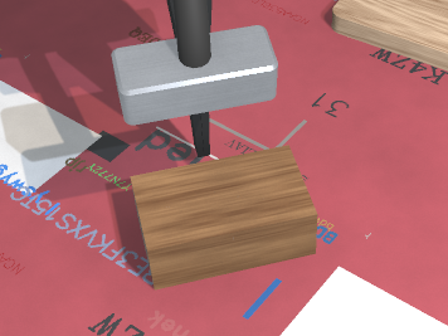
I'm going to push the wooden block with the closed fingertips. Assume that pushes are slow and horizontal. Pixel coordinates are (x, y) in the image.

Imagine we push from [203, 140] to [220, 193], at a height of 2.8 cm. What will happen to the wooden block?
It slides along with almost no turn.

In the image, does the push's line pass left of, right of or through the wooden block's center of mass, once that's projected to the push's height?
Through it

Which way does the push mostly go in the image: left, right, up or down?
down
